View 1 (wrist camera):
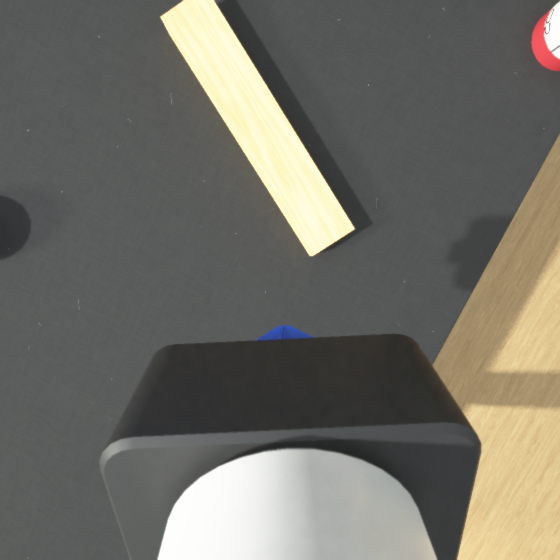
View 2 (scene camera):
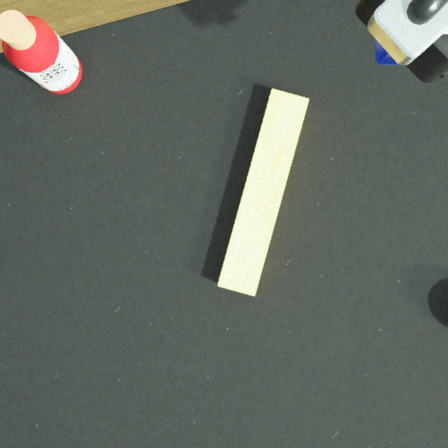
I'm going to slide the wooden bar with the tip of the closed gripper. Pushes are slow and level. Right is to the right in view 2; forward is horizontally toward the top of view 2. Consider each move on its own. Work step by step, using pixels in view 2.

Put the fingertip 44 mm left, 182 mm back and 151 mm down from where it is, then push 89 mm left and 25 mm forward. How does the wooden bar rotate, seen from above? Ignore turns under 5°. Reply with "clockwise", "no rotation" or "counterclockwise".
Center of mass: (262, 192)
Path: (301, 268) to (219, 245)
Looking along the push, its line passes 67 mm left of the center of mass.
Pushing on the left turns it clockwise.
Answer: clockwise

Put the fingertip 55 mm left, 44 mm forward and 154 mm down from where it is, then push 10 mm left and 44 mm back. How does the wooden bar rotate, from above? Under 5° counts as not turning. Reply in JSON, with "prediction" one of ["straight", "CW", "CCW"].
Center of mass: (262, 192)
Path: (291, 60) to (282, 100)
The line of the push goes through the center of mass.
That leaves almost no lever to turn it.
Answer: {"prediction": "straight"}

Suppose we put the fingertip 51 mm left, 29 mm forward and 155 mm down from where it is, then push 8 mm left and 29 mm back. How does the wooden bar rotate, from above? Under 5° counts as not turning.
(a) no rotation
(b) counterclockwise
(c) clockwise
Center of mass: (262, 192)
Path: (295, 74) to (287, 100)
The line of the push goes through the center of mass.
That leaves almost no lever to turn it.
Answer: a
